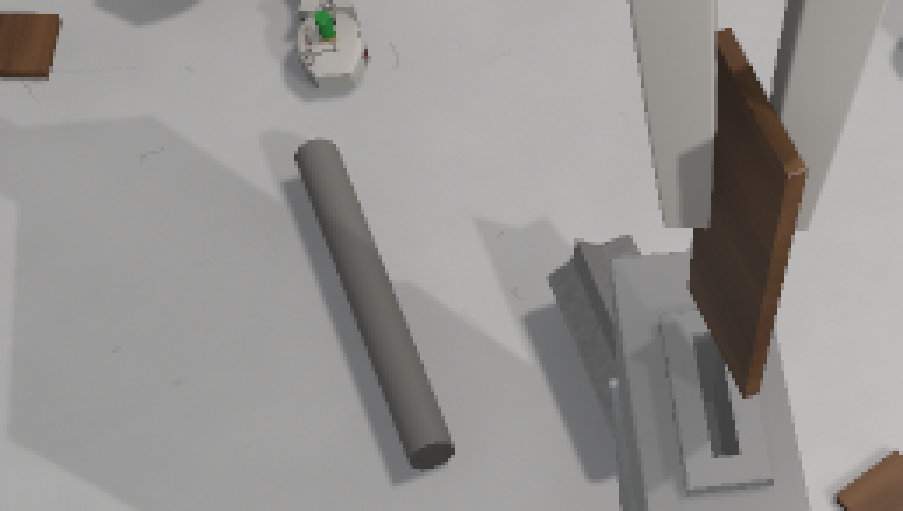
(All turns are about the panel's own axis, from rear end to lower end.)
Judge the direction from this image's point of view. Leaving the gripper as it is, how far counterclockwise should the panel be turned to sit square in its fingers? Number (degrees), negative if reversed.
-25
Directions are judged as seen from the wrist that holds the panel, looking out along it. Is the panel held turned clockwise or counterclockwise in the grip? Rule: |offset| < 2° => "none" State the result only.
Counterclockwise
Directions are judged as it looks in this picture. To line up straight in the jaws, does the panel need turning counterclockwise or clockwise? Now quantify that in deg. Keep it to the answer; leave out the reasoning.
Clockwise, 25°
